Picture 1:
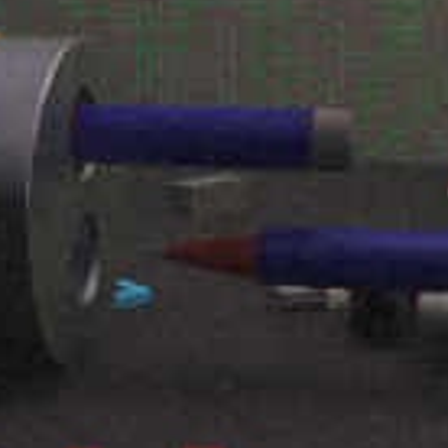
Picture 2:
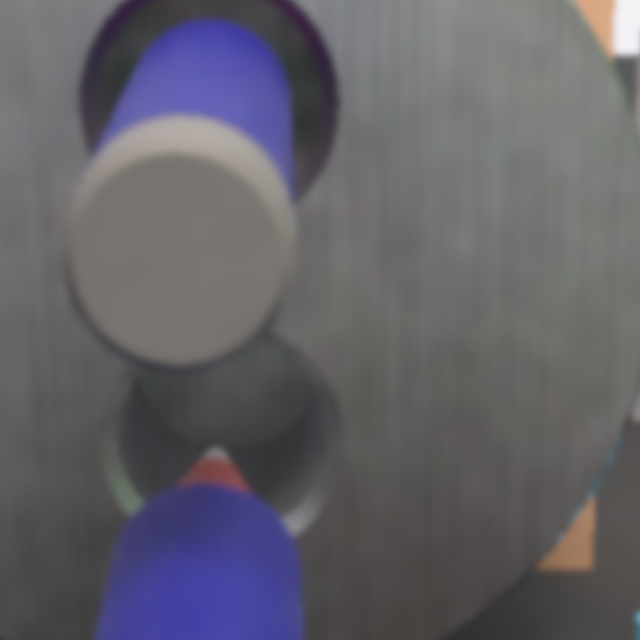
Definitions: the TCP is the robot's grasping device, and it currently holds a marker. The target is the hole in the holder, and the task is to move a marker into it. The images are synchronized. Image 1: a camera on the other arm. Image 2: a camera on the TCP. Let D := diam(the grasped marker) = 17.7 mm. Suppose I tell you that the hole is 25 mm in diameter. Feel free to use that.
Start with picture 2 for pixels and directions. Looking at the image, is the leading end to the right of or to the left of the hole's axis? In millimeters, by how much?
0.5 mm left
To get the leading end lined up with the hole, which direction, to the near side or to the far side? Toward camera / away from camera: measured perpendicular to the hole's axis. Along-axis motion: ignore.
Far side
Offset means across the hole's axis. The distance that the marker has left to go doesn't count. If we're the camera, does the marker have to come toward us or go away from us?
away from us
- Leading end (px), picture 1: (138, 250)
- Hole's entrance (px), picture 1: (86, 258)
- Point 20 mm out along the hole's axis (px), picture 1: (149, 262)
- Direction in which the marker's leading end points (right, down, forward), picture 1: [-0.97, -0.03, 0.25]
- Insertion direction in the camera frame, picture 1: [-0.97, -0.03, 0.25]
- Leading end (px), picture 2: (216, 455)
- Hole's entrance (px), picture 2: (222, 442)
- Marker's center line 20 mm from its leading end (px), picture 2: (211, 514)
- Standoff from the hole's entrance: 16.4 mm
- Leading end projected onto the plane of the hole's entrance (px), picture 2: (220, 413)
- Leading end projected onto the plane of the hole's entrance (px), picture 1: (86, 247)
